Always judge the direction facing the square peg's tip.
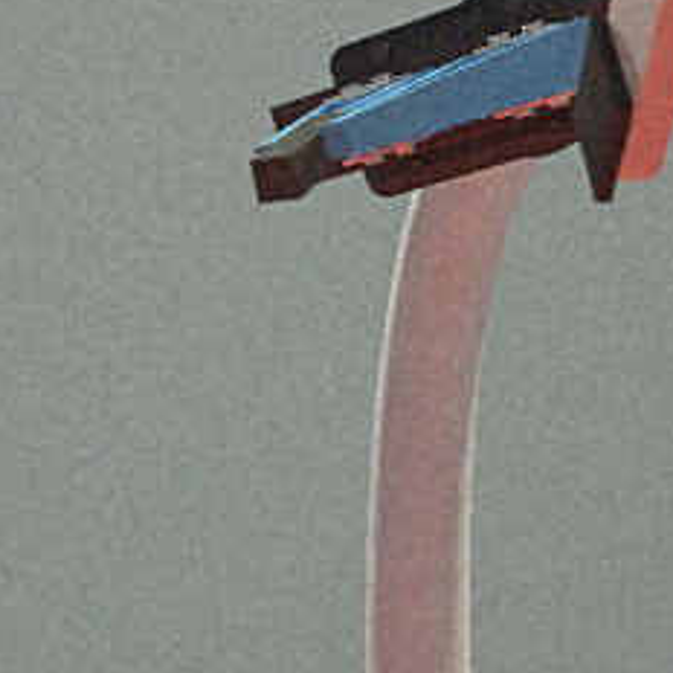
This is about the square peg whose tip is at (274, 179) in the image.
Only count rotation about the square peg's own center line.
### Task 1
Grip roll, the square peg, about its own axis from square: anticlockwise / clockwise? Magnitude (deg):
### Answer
10 degrees clockwise
